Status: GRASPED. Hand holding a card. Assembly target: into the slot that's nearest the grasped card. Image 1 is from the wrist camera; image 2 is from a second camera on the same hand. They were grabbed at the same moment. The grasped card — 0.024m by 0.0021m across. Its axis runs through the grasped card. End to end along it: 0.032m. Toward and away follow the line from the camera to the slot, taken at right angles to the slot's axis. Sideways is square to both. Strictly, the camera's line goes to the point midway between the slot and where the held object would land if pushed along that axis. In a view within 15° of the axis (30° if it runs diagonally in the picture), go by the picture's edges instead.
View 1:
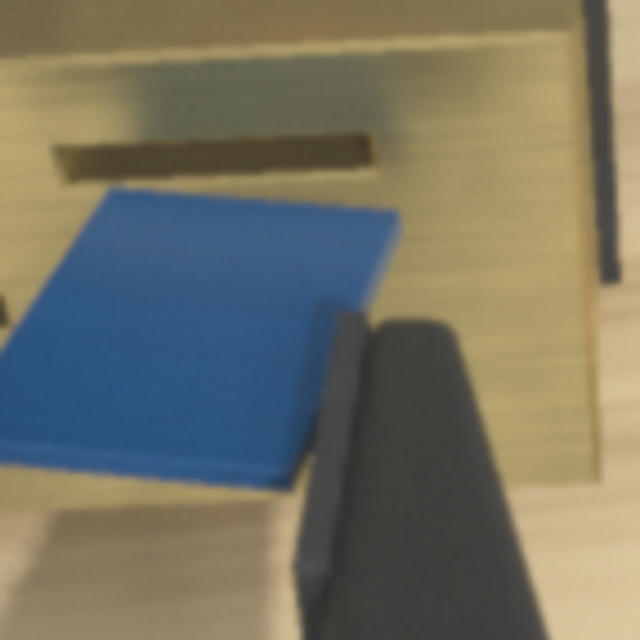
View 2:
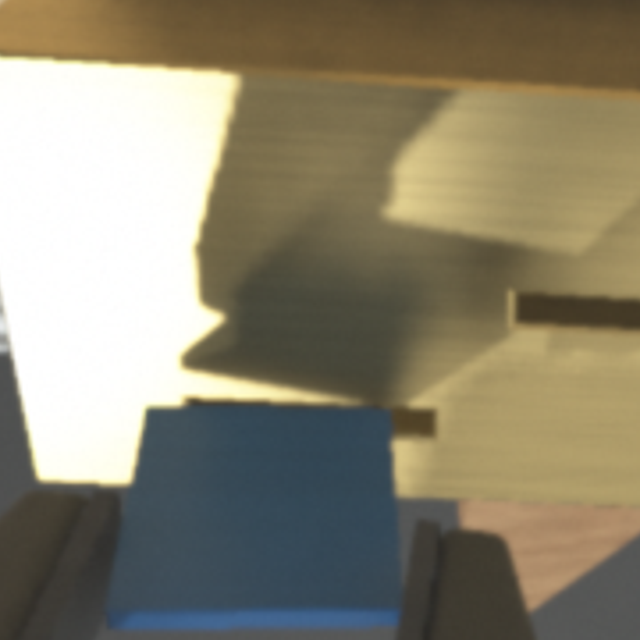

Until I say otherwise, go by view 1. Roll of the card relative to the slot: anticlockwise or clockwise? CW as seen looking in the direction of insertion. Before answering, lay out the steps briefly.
Across its leading end, its midline runs from [112, 196] to [402, 220]
Matched to the slot, that would run from [114, 203] to [401, 213]
So it's rolled about 3° clockwise
Answer: Clockwise
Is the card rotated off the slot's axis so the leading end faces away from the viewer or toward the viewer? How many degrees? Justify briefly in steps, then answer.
Leading end at [256, 208]
30 mm back along its center line: [126, 447]
If it were straight, that would be at [192, 449]
The difference has a component of 18.0 px away from the viewer
At about 11.32 px/mm, that's 18.0 / 11.32 = 1.6 mm
Its tail end leans asin(1.6 / 30) = 3° that way, so its leading end points toward the viewer
Answer: Toward, 3 deg
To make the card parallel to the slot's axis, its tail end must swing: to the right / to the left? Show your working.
Leading end at [256, 208]
30 mm back along its center line: [126, 447]
If it were straight, that would be at [192, 449]
The difference has a component of 64.1 px to the left
At about 15.23 px/mm, that's 64.1 / 15.23 = 4.2 mm
Its tail end leans asin(4.2 / 30) = 8° that way, so its leading end points to the right
Answer: Right
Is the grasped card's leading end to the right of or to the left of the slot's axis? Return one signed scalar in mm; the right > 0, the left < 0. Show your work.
Leading end at [256, 208], slot at [215, 161]
Gap along the axis ≈ 3.4 mm
Pushed straight in, it lands at [262, 186]
Its miss has a component of 51.5 px to the right
Scale that way ≈ 12.55 px/mm
Offset = 51.5 / 12.55 = 4.1 mm
Answer: +4.1
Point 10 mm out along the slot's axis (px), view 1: [194, 228]
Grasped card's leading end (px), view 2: [269, 413]
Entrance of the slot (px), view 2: [310, 419]
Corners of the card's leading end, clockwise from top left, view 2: [144, 402], [390, 407], [390, 424], [145, 420]
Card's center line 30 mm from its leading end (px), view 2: [258, 604]
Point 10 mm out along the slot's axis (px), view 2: [294, 473]
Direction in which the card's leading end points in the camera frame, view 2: [-0.17, -0.58, 0.79]
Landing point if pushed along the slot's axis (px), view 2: [276, 396]
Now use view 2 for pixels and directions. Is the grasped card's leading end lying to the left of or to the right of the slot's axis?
Left
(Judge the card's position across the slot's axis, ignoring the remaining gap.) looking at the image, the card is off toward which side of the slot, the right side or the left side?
the left side
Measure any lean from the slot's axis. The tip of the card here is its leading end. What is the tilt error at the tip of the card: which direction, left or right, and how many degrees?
Left, 8°
